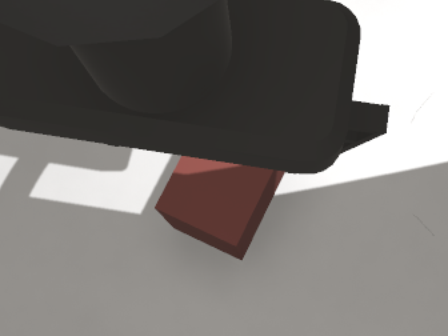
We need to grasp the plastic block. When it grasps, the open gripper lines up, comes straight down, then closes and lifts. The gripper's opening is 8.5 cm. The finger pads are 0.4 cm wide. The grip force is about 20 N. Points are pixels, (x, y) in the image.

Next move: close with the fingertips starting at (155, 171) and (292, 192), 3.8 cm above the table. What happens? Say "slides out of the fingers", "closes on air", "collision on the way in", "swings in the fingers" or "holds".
holds
